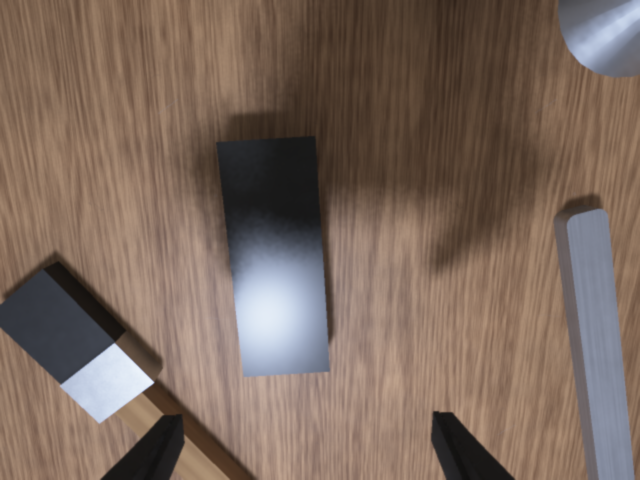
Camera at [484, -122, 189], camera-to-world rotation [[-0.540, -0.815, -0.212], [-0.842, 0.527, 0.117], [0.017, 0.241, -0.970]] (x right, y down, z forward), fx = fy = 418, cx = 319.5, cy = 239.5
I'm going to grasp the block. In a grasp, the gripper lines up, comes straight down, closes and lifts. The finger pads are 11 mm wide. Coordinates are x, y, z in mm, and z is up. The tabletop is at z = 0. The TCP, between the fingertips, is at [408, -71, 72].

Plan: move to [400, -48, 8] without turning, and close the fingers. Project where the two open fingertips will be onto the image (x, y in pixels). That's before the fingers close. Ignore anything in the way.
[195, 372] and [361, 371]

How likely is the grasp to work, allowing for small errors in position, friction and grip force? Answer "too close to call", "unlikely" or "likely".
too close to call
